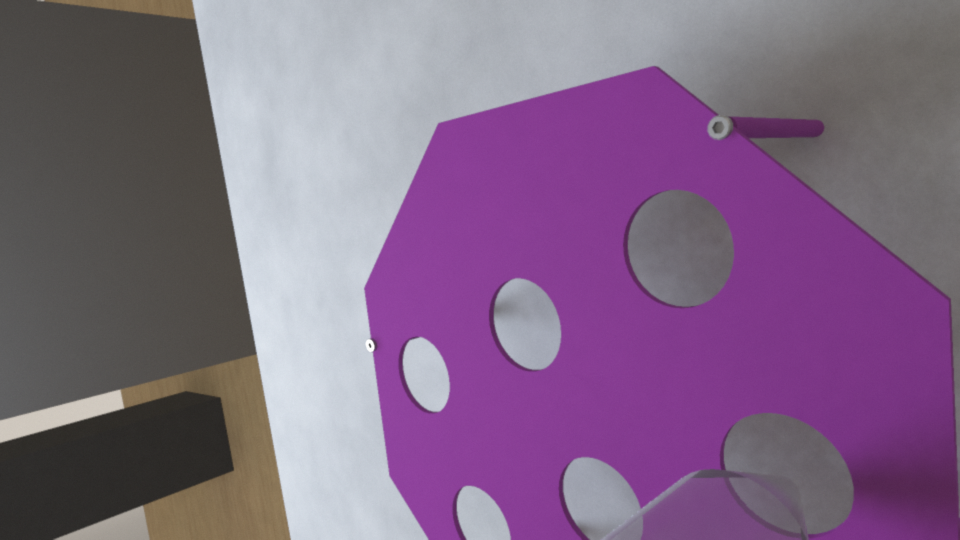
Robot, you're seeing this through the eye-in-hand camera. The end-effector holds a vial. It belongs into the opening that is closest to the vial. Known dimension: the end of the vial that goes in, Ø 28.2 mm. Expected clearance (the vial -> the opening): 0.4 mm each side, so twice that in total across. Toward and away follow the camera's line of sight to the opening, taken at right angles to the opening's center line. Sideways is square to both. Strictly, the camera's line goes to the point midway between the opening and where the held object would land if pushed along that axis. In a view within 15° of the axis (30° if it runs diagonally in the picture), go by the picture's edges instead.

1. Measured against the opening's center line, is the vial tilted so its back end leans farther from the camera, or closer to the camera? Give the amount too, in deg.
0.7 degrees closer

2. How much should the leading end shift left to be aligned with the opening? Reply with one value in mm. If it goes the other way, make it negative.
2

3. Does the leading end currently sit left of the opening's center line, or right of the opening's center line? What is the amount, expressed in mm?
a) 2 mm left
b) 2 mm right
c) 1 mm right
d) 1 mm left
b

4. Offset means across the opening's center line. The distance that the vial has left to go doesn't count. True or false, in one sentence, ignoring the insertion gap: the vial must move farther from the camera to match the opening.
True, it must move farther from the camera.

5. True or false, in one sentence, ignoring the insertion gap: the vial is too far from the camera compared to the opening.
False, it is not too far from the camera.

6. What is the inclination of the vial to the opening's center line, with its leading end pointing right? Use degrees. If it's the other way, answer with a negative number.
0.5

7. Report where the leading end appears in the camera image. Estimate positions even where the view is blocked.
[783, 491]

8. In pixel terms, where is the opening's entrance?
[781, 475]

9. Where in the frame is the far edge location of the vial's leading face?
[773, 501]

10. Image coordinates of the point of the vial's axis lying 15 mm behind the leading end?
[755, 520]

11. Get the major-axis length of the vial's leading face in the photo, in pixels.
38

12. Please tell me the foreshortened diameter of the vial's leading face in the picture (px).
27

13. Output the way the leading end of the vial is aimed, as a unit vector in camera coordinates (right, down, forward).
[0.71, -0.14, 0.69]

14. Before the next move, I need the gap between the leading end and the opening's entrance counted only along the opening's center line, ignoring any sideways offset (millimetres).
7

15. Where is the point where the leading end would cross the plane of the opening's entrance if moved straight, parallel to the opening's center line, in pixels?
[794, 479]

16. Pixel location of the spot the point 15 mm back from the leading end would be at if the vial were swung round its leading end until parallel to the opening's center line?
[755, 521]
